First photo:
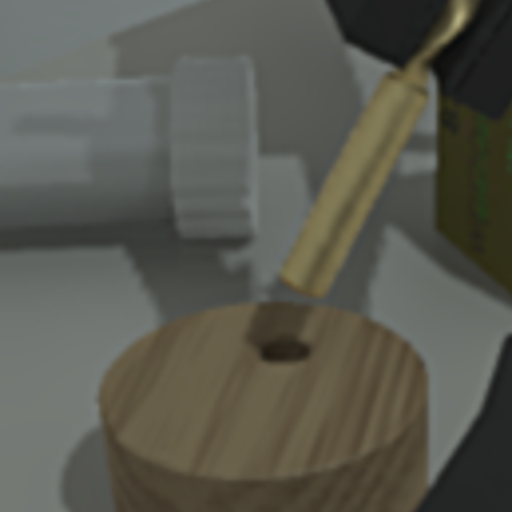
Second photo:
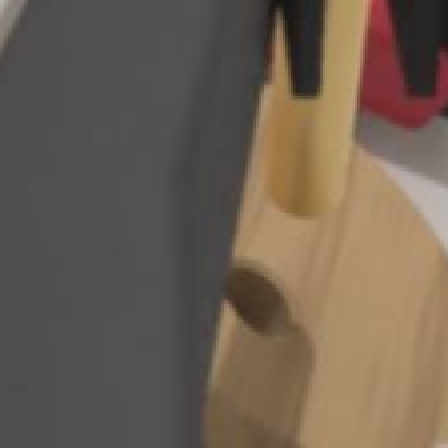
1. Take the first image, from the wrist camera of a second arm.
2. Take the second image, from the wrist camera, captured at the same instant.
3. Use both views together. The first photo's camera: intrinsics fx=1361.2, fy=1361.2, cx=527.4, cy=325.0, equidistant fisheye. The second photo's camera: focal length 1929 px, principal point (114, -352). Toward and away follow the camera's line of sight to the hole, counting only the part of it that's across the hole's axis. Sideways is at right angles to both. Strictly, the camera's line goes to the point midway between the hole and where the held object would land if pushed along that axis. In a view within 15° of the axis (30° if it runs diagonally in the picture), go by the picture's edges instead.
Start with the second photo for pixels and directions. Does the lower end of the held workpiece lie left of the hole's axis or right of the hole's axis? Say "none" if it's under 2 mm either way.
Left
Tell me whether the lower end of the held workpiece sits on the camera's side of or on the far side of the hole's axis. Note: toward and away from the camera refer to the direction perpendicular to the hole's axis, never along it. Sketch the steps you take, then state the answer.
The second photo: leading end at (304, 188), hole at (260, 297)
The first photo: leading end at (299, 288), hole at (284, 348)
Let g be the gap along the axis, d the offset away from the second photo's camera, and s the offset to the right in the second photo
s ≈ -3.4 mm
In the second photo it looks 9.3 mm out along the axis: 0.81 g + 0.59 d + 0.01 s = 9.3
In the first photo it looks 8.0 mm out along the axis: 0.87 g - 0.44 d + 0.24 s = 8.0
Solving: g = 10.7 mm, d = 1.1 mm
=> Far side
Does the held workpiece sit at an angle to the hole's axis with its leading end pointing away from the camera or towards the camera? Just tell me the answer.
Away
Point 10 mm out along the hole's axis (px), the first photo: (281, 285)
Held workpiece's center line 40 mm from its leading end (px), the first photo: (439, 25)
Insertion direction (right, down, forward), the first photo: [-0.04, 0.87, 0.49]
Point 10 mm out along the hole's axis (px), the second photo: (324, 227)
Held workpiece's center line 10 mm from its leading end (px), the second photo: (311, 118)
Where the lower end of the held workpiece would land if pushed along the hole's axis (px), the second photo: (237, 264)
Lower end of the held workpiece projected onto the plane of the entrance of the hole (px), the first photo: (303, 356)
